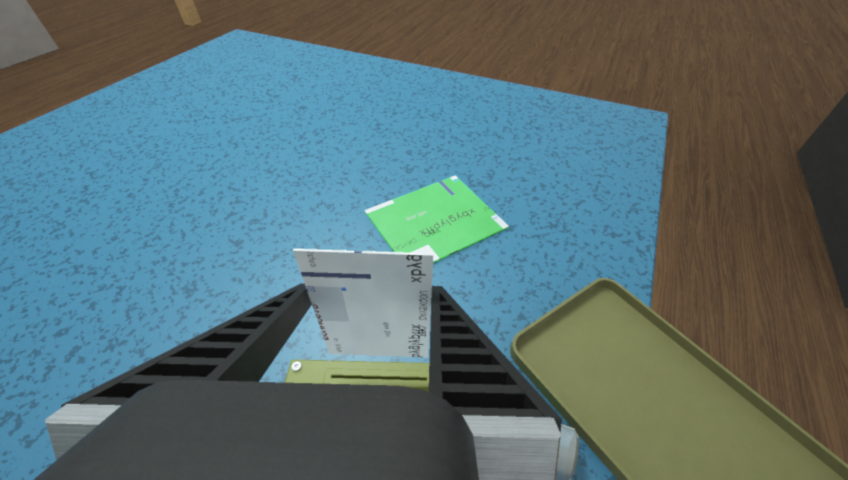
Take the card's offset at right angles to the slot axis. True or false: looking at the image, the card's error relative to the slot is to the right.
True

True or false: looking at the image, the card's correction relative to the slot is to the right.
False

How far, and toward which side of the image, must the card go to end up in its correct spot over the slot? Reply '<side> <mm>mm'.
left 2.5mm

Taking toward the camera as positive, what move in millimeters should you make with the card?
5.2 mm
